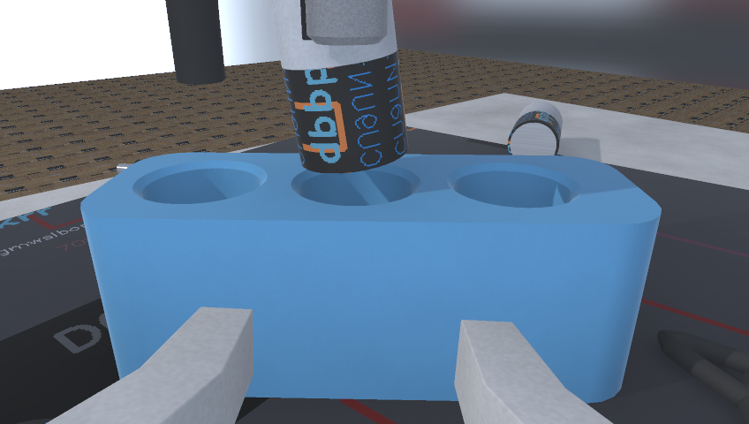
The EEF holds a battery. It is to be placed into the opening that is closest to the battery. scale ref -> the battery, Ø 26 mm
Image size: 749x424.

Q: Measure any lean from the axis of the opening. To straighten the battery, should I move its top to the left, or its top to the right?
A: Top to the right
